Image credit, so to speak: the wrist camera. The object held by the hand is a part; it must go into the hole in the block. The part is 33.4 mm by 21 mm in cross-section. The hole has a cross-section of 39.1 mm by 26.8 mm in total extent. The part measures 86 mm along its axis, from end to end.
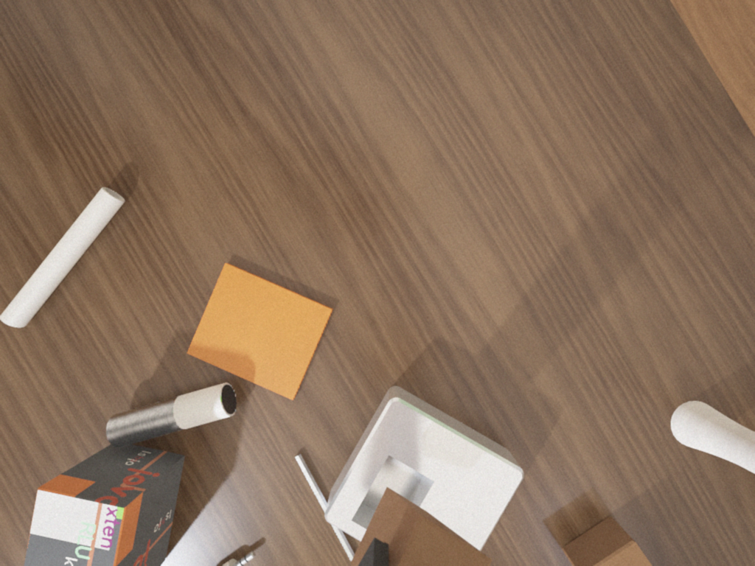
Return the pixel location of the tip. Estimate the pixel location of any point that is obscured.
[389, 535]
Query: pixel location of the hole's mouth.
[392, 501]
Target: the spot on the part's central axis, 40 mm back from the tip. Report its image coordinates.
[402, 559]
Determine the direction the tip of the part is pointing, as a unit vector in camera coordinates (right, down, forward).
[-0.08, 0.40, 0.91]
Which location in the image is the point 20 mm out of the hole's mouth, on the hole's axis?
[393, 526]
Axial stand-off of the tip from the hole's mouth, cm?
2.25 cm
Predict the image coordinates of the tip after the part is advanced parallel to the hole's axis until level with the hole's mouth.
[389, 505]
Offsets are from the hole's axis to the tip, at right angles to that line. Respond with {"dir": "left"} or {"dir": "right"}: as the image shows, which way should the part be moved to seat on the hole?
{"dir": "right"}
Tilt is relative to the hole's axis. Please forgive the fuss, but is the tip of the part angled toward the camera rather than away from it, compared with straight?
No
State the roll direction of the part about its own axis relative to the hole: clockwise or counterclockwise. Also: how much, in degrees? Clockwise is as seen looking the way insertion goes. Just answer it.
0 degrees
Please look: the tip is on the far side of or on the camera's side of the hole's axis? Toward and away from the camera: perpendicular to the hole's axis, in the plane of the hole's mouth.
Far side
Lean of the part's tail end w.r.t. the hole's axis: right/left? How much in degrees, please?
Right, 6 degrees
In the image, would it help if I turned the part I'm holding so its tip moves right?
Yes
